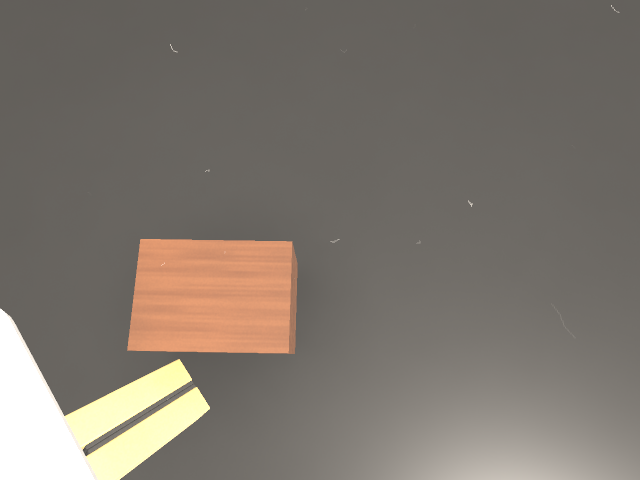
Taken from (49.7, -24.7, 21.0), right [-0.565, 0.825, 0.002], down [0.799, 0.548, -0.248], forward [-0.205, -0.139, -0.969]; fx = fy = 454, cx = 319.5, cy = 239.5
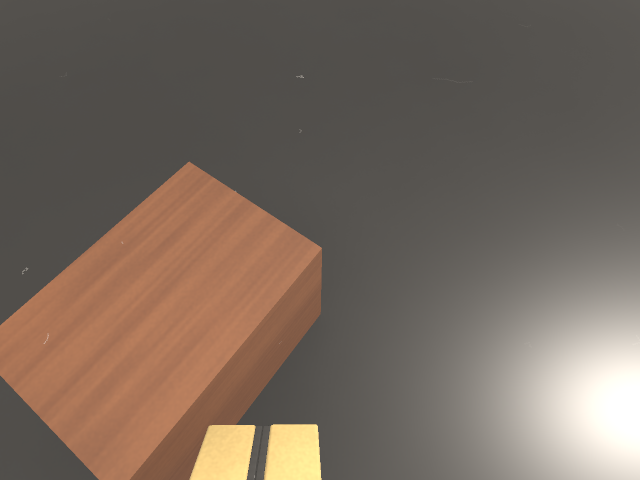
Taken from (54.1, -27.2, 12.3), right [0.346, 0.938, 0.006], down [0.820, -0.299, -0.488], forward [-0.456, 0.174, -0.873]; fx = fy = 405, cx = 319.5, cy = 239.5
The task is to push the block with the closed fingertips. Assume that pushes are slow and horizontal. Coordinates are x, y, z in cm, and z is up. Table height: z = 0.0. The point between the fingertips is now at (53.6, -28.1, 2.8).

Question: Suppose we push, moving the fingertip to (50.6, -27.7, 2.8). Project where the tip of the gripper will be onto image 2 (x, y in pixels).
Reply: (244, 319)

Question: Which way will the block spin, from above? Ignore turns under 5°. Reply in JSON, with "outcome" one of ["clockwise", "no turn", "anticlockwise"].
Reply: {"outcome": "anticlockwise"}

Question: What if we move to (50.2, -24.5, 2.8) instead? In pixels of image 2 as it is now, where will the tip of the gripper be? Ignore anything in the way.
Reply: (361, 261)

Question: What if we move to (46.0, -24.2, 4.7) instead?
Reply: (316, 97)

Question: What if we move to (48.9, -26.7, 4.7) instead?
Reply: (254, 207)

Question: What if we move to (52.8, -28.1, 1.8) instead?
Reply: (260, 421)
